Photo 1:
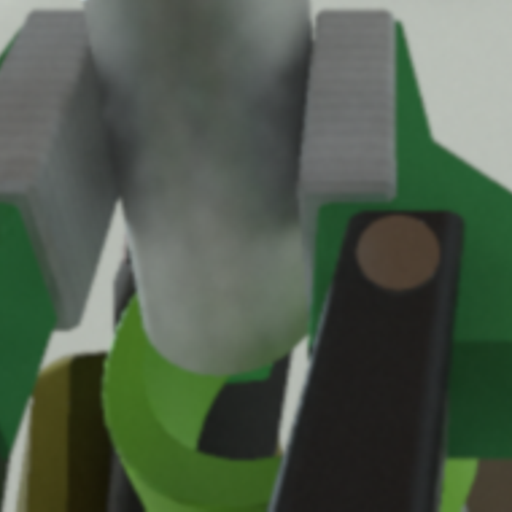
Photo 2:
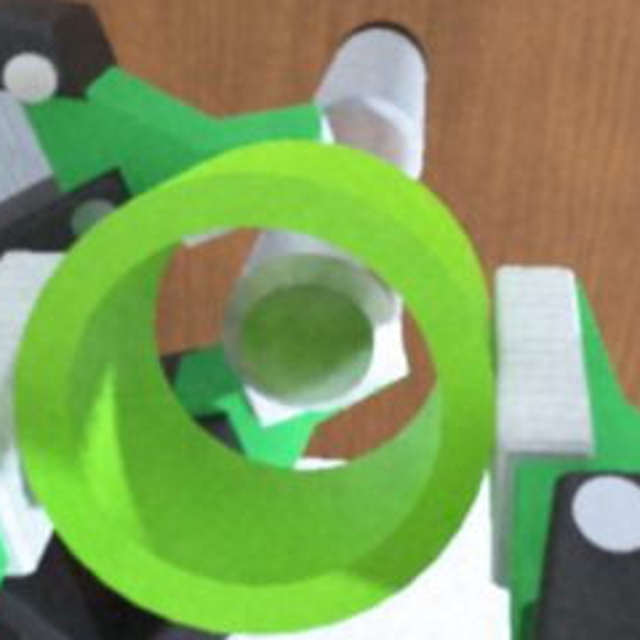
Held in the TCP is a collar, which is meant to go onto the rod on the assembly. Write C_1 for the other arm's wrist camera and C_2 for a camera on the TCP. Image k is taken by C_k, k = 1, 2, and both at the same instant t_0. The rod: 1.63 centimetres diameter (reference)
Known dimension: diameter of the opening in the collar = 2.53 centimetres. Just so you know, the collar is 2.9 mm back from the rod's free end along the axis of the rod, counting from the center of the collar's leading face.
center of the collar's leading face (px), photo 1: [279, 318]
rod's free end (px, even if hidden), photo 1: [238, 305]
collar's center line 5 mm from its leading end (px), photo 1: [292, 355]
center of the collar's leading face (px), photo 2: [300, 327]
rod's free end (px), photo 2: [307, 345]
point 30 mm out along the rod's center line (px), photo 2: [234, 622]
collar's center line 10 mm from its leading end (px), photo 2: [274, 374]
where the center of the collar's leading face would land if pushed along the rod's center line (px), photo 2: [305, 311]
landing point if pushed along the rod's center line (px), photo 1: [276, 296]

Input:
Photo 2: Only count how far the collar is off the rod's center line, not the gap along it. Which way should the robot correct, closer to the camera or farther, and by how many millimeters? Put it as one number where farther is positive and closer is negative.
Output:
+3.3 mm

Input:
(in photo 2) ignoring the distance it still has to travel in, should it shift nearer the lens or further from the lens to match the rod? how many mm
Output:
further from the lens, 3.3 mm

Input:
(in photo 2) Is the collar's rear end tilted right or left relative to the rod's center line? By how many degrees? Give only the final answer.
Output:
5.1° left

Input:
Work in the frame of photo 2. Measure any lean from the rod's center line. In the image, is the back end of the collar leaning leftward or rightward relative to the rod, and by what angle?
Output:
Leftward, 5.1°

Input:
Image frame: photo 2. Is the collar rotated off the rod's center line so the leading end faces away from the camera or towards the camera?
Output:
away

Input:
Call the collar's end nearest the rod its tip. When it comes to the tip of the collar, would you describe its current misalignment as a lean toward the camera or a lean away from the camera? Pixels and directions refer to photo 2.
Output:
Away

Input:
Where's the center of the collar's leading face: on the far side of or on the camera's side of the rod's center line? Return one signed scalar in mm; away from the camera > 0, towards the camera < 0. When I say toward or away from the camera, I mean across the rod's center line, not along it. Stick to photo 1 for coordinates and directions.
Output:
0.2
